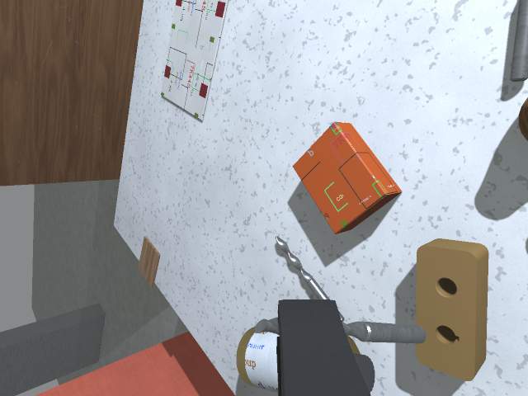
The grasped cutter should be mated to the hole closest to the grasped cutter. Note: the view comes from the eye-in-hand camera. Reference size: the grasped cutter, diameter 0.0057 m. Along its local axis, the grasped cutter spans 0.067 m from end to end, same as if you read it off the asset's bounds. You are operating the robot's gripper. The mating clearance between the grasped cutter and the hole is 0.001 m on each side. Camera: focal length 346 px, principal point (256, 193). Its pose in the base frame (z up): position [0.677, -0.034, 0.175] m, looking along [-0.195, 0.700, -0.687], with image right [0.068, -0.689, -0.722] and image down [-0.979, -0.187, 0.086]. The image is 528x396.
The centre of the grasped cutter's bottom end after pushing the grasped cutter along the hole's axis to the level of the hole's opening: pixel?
(456, 300)

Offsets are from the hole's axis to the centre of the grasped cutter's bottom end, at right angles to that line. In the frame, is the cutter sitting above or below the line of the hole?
Below

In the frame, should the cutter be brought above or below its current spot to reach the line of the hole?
Above

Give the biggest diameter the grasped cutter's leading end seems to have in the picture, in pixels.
15

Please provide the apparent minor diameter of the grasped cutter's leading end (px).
12

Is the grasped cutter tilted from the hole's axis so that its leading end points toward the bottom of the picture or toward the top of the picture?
Down

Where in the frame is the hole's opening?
(446, 287)

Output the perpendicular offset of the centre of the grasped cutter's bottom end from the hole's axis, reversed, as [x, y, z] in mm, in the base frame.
[3.8, 4.8, 0.0]

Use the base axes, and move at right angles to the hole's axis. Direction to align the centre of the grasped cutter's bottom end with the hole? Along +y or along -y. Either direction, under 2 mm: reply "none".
+y

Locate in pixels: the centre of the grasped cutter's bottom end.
(419, 334)

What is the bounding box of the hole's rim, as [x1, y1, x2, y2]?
[436, 278, 455, 296]

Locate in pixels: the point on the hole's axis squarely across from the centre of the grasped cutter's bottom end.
(407, 318)

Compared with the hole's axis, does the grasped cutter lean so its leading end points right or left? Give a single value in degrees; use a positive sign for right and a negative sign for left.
11.9

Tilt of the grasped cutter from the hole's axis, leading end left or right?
Right

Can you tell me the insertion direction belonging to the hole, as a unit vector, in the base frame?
[0.00, 0.00, -1.00]
